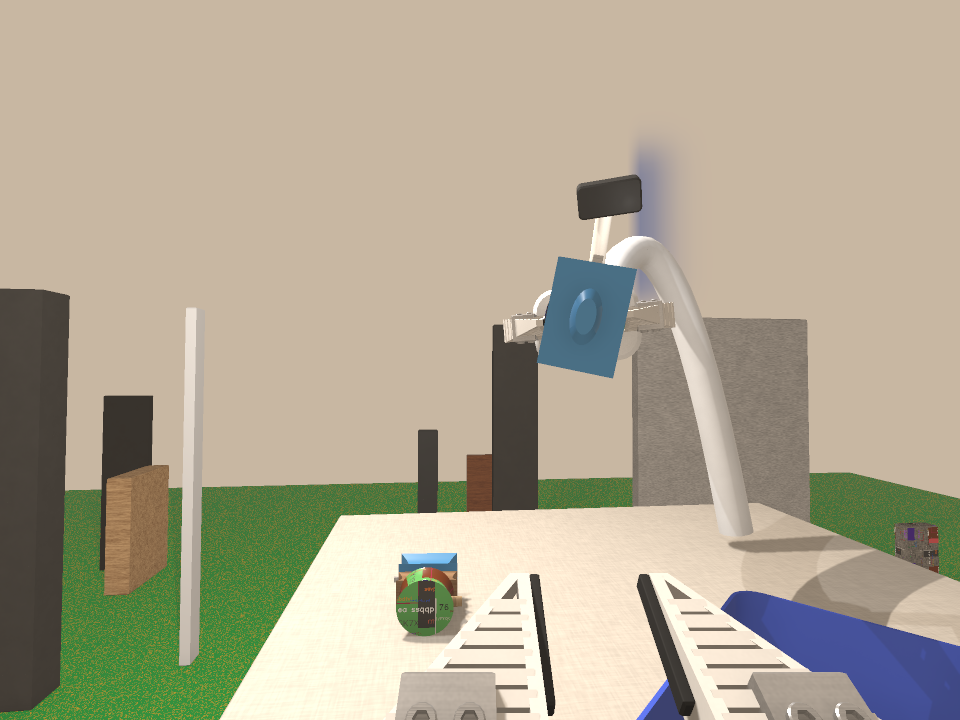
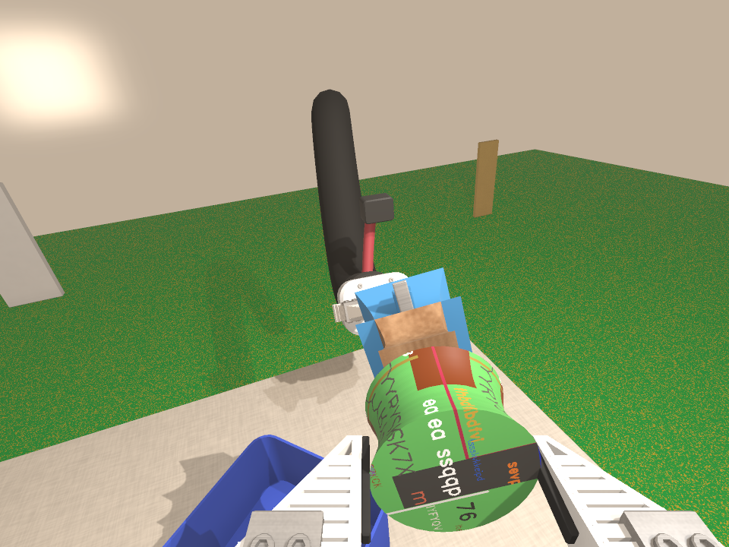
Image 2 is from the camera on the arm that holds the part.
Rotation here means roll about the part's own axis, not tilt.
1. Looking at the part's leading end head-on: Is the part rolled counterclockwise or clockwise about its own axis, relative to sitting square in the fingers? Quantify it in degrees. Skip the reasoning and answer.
clockwise, 16°
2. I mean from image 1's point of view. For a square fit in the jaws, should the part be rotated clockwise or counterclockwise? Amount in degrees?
counterclockwise, 16°
